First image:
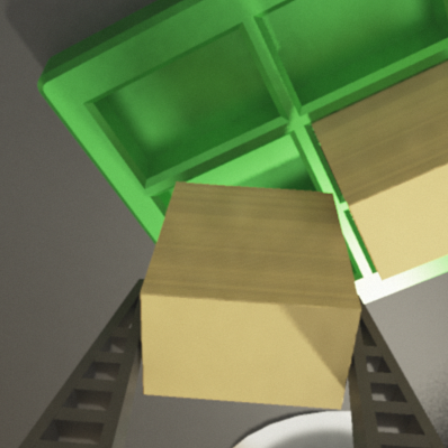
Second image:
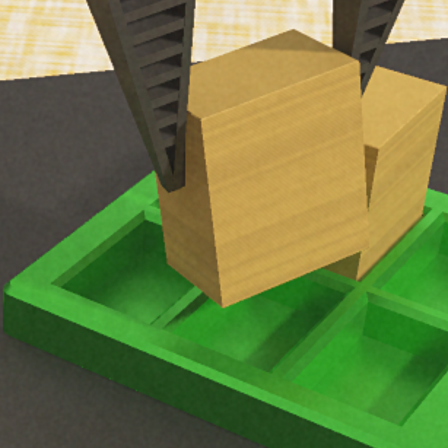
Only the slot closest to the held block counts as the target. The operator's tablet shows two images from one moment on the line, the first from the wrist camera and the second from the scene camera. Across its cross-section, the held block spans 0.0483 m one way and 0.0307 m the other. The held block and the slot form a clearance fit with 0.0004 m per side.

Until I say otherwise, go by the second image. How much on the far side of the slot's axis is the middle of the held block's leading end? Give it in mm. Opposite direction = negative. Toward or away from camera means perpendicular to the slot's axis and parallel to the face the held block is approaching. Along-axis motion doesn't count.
1.4
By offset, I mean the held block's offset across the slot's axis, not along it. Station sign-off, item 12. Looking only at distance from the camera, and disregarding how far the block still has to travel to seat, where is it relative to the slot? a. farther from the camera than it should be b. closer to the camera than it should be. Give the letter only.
a
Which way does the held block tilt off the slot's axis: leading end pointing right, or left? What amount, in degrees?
right, 11°
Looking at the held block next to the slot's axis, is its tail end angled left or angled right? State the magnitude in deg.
left, 11°
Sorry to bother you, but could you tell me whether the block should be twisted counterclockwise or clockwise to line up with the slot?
Counterclockwise
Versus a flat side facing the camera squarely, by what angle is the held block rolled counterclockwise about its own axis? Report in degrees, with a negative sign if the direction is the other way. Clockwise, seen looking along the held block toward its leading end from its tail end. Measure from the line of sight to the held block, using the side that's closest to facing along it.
30
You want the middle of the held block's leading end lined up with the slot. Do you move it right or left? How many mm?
0.0 mm
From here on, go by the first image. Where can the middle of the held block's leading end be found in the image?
(251, 229)
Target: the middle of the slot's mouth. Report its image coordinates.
(242, 202)
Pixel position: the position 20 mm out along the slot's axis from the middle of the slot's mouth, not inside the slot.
(249, 238)
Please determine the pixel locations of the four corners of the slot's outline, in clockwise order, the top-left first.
(157, 198), (290, 137), (324, 206), (201, 259)
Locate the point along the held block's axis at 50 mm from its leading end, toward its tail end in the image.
(246, 332)
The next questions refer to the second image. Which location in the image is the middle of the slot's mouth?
(260, 307)
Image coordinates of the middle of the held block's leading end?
(267, 256)
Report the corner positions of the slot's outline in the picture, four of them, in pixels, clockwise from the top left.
(170, 328), (253, 253), (346, 288), (268, 367)
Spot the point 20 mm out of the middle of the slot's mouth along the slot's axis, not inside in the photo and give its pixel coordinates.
(267, 250)
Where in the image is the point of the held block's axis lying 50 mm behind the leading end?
(251, 98)
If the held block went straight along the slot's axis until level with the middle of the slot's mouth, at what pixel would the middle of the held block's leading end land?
(260, 305)
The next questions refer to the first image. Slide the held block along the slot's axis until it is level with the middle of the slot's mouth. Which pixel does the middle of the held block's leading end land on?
(245, 199)
